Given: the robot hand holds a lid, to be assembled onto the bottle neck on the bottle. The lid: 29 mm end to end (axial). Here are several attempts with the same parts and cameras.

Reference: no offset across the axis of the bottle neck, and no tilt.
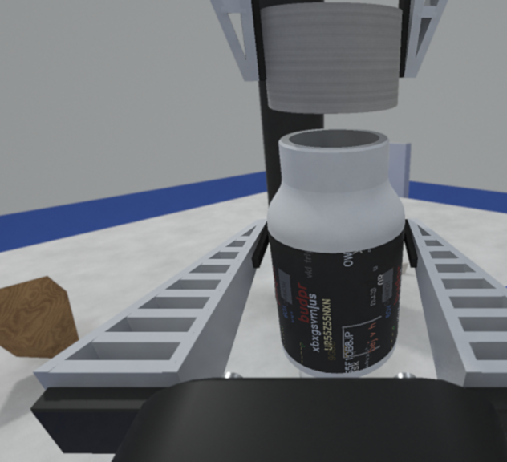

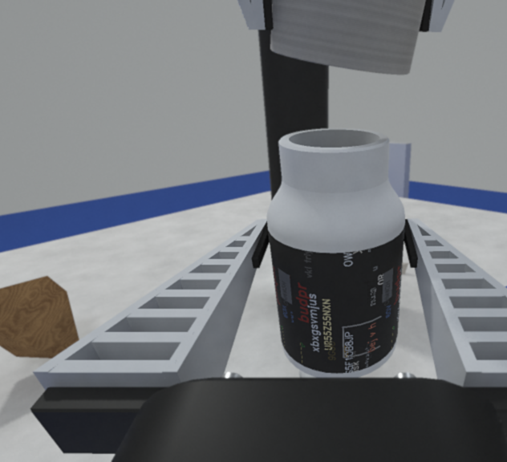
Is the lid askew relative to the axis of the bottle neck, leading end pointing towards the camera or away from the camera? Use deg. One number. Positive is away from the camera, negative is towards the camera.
+4
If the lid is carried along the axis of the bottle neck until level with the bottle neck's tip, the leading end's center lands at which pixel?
[342, 139]
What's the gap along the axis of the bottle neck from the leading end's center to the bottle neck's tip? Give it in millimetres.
26 mm

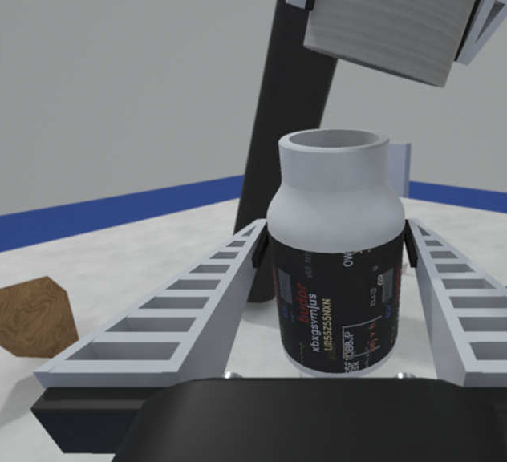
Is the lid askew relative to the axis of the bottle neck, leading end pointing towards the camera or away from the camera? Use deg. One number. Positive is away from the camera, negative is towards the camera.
-2
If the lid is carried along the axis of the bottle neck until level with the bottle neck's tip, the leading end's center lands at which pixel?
[372, 143]
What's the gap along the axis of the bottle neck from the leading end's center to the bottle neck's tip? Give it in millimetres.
24 mm

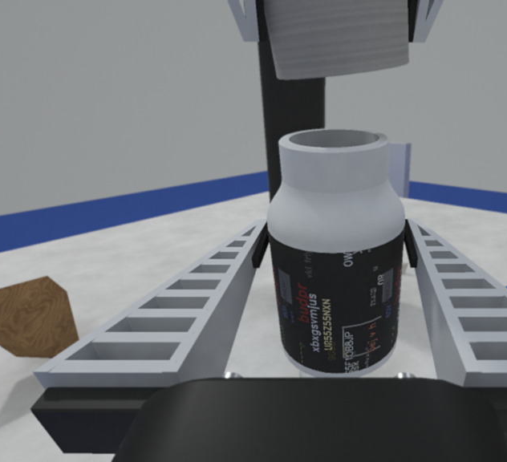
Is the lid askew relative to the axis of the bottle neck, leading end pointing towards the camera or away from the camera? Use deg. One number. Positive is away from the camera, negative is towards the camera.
+2
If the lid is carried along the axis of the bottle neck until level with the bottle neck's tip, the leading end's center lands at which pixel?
[343, 136]
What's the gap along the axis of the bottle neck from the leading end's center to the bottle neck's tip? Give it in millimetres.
23 mm

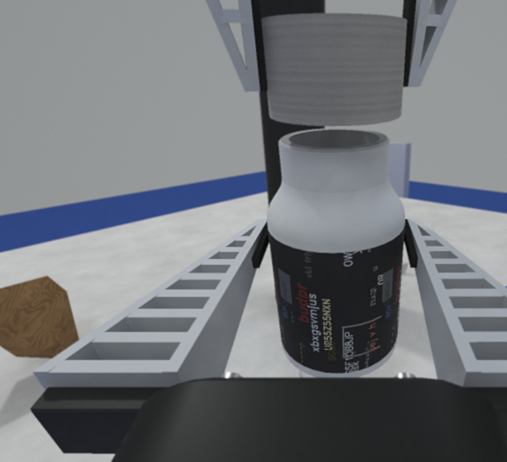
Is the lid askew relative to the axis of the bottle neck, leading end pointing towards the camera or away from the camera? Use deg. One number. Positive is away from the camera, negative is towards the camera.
0
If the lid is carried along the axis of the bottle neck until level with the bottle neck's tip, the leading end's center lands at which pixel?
[336, 139]
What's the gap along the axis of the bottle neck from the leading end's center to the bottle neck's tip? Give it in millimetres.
9 mm

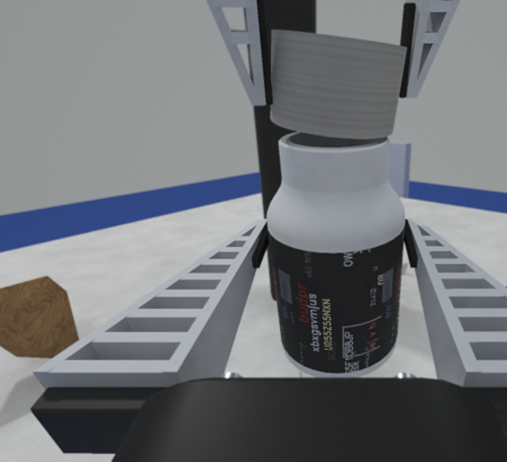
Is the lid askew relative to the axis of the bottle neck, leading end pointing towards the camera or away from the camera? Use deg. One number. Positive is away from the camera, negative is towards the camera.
+1
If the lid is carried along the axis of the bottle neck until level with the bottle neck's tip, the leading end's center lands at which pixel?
[332, 135]
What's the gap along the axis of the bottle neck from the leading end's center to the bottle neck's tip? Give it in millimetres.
4 mm

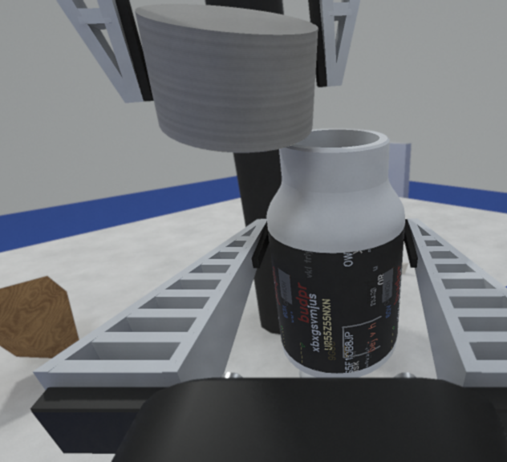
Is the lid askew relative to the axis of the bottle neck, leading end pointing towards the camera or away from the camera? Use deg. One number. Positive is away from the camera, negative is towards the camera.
+12
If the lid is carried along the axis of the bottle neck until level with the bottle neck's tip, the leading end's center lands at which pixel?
[243, 149]
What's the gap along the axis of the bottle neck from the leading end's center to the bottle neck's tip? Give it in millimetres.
9 mm

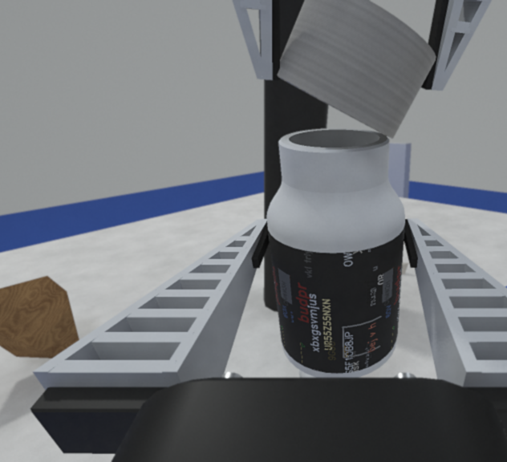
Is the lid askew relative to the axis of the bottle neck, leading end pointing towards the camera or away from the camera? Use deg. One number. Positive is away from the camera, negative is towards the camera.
-6
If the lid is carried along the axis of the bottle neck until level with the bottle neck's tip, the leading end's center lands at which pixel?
[336, 139]
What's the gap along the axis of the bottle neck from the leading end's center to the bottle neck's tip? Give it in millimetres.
11 mm
